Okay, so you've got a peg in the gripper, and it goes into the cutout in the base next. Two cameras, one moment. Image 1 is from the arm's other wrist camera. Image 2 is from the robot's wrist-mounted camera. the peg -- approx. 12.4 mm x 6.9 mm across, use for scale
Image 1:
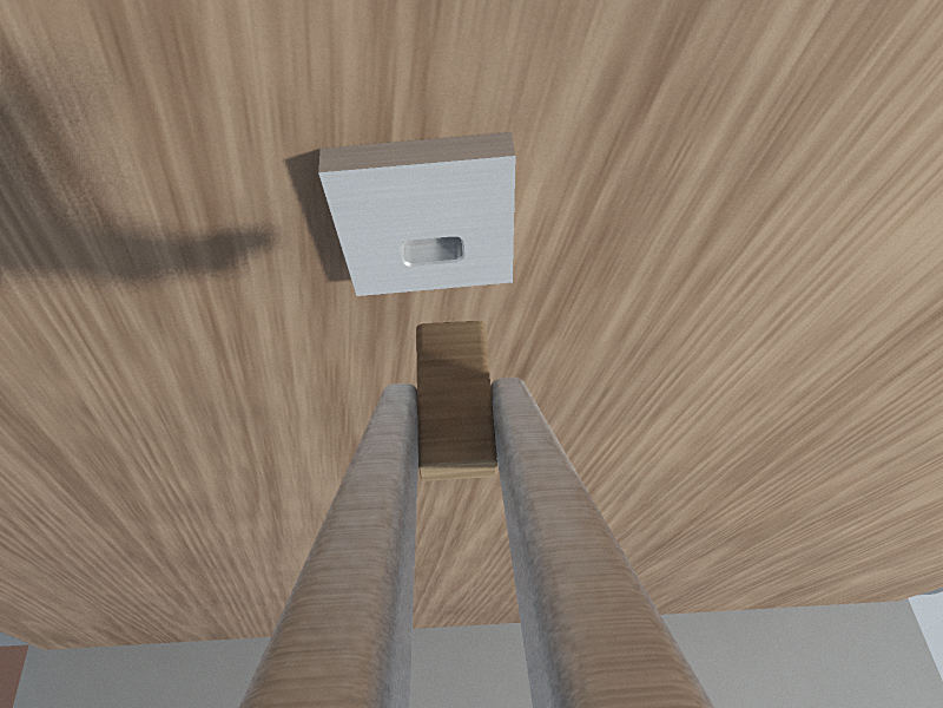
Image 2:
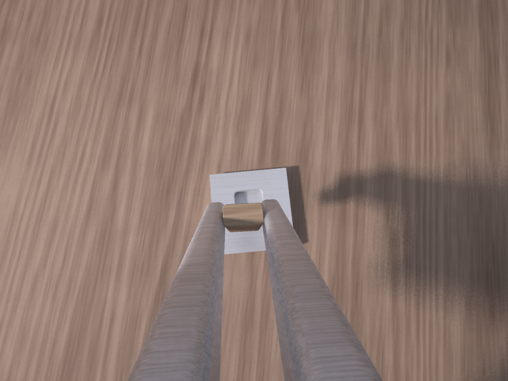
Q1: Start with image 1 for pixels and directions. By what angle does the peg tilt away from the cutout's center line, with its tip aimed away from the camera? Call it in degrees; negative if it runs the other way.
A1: 0
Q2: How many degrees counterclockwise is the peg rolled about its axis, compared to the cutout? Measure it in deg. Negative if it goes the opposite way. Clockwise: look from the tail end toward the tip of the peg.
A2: -2
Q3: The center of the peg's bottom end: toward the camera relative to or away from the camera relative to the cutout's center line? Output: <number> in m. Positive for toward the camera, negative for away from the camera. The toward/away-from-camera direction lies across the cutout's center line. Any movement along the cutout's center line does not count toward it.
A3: 0.0143
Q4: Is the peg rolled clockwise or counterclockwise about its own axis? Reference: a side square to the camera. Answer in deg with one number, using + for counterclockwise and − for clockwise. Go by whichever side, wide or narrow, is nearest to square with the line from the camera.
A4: 0
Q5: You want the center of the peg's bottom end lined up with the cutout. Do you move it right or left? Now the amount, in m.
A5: 0.0025 m left
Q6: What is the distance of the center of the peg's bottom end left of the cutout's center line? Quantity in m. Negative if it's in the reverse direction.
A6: -0.0025
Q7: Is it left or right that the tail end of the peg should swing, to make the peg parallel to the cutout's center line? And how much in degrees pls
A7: 1° right
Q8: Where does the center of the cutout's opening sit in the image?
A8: (432, 251)
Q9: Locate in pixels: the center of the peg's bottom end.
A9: (451, 332)
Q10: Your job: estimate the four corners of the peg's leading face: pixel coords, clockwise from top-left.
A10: (415, 323), (485, 319), (484, 340), (418, 344)
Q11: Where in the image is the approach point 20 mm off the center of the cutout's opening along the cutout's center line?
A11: (437, 324)
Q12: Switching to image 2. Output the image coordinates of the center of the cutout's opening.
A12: (248, 198)
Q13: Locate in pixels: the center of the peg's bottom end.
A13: (243, 222)
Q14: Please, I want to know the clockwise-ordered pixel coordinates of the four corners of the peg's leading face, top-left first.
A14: (227, 214), (259, 212), (260, 230), (227, 232)
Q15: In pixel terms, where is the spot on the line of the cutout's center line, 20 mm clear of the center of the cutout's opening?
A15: (248, 191)
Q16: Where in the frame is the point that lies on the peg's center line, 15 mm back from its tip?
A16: (243, 218)
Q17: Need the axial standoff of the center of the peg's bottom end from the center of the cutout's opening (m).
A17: 0.0319
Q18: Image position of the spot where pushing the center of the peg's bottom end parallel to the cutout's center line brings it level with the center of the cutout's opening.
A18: (245, 228)
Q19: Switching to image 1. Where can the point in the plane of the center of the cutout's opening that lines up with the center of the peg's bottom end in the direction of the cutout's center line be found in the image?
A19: (441, 204)
